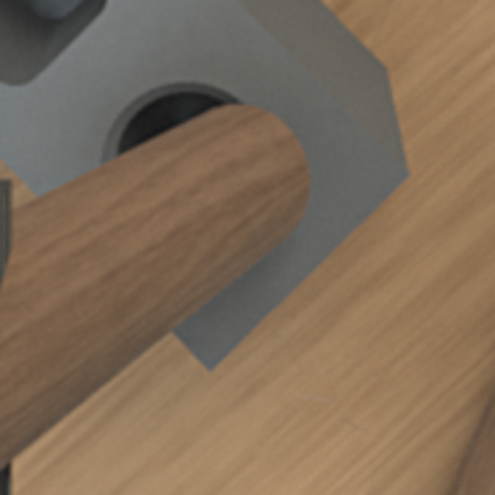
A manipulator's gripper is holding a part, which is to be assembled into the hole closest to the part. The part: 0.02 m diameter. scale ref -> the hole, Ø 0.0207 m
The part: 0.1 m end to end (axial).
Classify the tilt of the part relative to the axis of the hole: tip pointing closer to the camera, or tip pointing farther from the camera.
farther

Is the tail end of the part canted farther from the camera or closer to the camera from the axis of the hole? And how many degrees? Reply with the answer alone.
5° closer
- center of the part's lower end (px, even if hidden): (246, 175)
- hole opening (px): (186, 167)
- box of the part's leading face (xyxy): [193, 116, 300, 234]
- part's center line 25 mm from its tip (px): (181, 216)
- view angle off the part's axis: 22°
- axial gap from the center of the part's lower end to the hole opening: 2.7 mm
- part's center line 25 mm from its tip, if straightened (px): (241, 244)
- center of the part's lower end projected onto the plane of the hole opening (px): (246, 168)
